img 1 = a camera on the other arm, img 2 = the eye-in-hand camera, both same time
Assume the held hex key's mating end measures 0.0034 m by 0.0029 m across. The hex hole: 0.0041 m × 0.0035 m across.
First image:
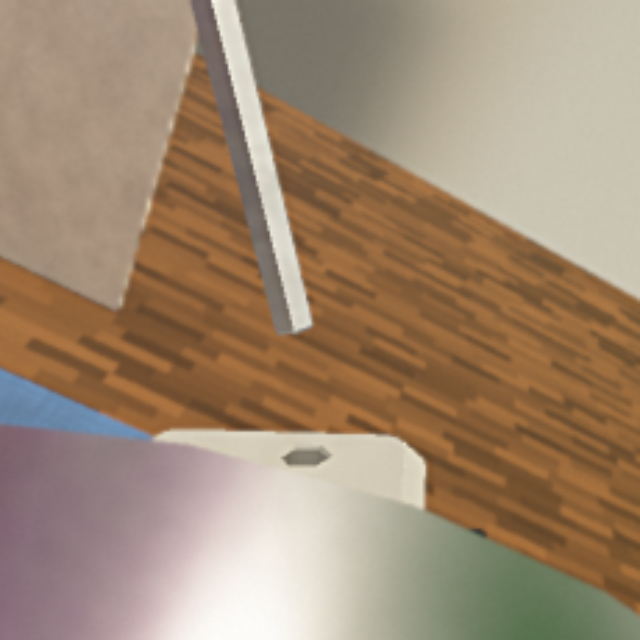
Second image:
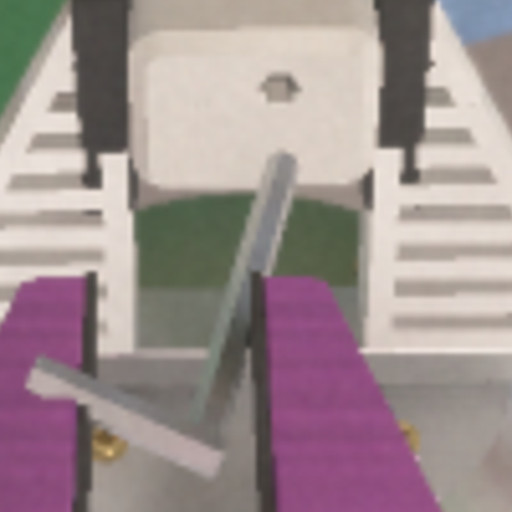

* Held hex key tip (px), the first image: (295, 330)
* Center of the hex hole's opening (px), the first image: (304, 455)
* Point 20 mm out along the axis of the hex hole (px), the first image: (289, 206)
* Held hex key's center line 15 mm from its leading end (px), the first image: (242, 117)
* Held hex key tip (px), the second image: (283, 163)
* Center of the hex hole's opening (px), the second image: (279, 89)
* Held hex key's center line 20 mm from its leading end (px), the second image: (247, 287)
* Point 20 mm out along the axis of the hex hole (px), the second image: (289, 223)
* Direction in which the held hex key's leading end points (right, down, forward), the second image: [0.21, -0.51, 0.83]
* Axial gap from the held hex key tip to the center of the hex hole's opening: 11.0 mm
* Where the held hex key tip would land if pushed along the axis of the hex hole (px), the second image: (278, 92)
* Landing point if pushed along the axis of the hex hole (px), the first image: (302, 457)
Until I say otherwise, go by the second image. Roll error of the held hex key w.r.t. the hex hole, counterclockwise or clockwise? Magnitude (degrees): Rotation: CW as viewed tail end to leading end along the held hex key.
Unclear from this view: somewhere between 34° clockwise and 4° counterclockwise. A closer look or another angle would help.
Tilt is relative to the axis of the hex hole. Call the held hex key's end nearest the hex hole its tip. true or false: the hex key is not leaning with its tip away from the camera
false
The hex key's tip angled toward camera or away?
away
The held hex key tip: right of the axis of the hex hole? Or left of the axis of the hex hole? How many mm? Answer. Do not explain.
0.1 mm left
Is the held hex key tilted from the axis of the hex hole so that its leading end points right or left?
Right
